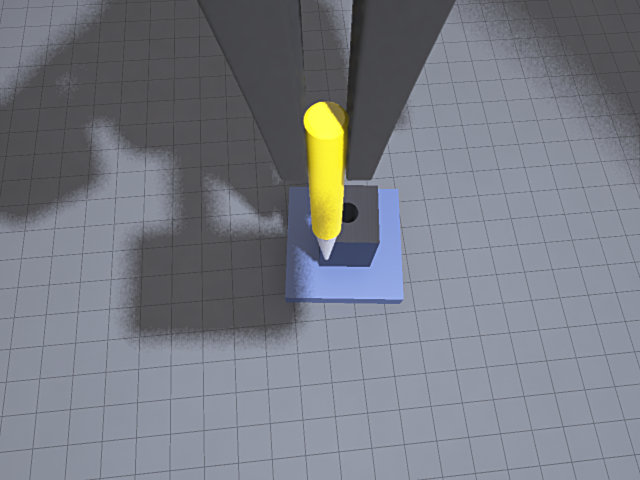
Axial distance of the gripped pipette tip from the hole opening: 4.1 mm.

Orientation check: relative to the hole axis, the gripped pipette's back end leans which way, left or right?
Left
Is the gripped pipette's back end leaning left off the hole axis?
Yes
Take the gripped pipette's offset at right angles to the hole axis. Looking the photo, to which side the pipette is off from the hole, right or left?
Left
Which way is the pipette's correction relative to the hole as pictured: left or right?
Right
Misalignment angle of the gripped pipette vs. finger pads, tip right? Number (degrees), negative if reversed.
0.0
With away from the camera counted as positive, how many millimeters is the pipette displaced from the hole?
-24 mm
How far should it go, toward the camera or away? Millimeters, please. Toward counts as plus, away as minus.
-24 mm
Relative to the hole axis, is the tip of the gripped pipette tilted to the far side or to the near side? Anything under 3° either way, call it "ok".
ok
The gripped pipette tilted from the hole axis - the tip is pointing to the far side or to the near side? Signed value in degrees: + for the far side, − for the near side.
-0.9
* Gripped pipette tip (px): (326, 257)
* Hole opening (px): (347, 212)
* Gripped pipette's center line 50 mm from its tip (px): (326, 209)
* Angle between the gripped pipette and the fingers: 0.0°
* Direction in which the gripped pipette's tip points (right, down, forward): [0.00, 0.37, 0.93]
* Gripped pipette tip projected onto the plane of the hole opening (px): (326, 260)
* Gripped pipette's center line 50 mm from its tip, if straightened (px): (331, 212)
